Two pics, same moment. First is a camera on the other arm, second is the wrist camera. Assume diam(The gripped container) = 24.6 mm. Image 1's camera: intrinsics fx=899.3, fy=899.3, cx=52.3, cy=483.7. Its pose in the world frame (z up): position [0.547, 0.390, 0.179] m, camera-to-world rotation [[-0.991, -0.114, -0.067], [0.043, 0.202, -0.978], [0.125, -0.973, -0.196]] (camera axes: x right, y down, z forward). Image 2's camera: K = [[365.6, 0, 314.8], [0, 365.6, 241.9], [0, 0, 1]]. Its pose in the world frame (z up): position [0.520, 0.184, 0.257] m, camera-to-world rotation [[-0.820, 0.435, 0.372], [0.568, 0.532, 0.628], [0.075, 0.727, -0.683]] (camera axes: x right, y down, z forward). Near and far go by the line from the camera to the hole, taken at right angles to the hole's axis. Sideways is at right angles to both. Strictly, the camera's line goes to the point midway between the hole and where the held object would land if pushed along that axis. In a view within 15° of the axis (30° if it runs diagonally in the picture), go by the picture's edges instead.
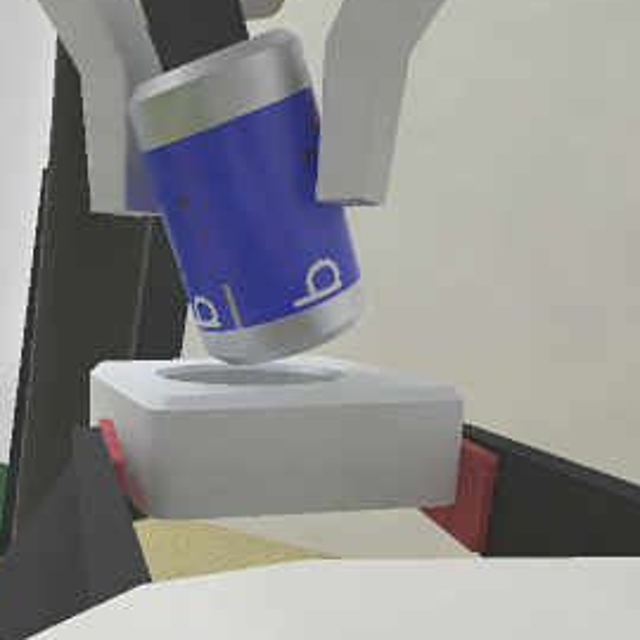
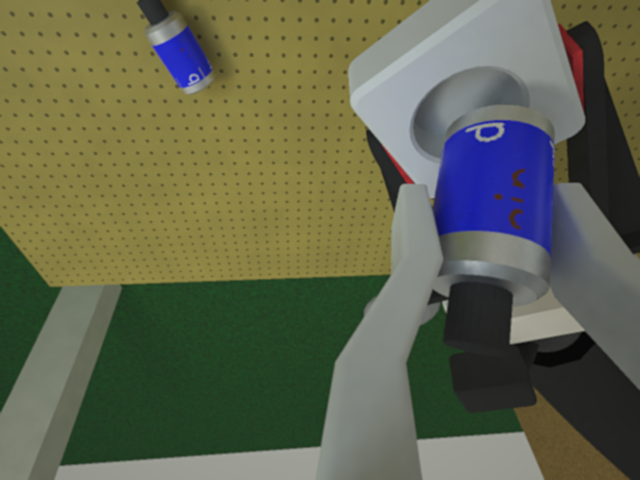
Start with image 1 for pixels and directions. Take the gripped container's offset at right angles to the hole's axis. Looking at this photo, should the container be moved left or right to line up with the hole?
It should be moved left.
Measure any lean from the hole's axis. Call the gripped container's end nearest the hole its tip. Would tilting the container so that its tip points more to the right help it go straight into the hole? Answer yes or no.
no
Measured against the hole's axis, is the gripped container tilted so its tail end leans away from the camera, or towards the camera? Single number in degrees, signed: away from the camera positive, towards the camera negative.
-11
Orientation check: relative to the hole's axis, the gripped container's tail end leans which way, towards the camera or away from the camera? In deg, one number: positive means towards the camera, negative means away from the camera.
+11
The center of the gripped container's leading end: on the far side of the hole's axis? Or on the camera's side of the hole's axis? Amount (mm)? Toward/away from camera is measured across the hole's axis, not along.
1.6 mm to the camera's side
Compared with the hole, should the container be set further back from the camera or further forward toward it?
Further back
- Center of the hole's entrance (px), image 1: (248, 373)
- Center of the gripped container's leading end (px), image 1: (287, 337)
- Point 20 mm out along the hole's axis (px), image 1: (253, 241)
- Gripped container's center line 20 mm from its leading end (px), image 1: (250, 209)
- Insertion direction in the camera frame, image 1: [0.02, 0.97, 0.24]
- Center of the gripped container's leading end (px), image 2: (496, 134)
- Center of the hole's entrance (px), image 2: (467, 121)
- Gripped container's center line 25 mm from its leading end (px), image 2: (487, 223)
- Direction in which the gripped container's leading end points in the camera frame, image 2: [0.25, -0.91, 0.34]
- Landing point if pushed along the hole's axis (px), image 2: (490, 120)
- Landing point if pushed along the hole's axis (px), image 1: (286, 374)
